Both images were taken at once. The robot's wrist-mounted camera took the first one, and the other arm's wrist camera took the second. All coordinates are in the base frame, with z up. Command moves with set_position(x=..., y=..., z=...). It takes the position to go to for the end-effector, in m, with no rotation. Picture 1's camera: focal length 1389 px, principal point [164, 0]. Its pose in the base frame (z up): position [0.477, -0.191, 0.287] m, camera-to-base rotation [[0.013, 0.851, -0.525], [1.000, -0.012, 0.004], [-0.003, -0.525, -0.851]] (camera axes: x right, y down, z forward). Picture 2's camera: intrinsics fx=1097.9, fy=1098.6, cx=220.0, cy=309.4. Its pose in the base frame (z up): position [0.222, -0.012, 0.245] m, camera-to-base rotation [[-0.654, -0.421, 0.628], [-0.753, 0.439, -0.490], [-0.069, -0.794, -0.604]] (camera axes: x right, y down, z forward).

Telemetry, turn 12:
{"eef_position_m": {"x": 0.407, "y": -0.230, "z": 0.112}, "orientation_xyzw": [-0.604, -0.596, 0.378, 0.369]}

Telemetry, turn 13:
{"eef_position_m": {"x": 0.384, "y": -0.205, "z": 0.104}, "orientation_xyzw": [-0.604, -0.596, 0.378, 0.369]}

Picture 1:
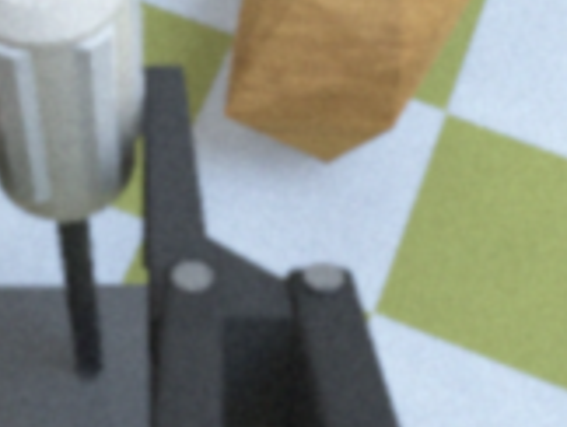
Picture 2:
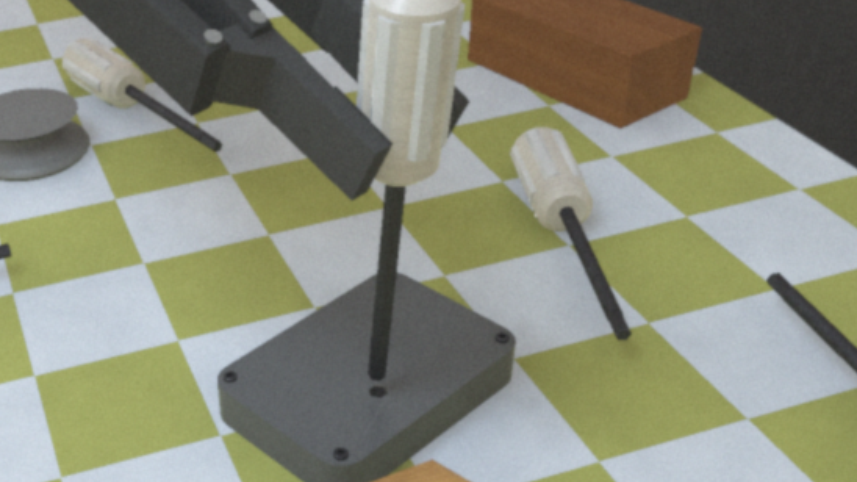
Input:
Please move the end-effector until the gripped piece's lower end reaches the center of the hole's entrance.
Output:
set_position(x=0.384, y=-0.205, z=0.098)
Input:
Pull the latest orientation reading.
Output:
[-0.604, -0.596, 0.378, 0.369]
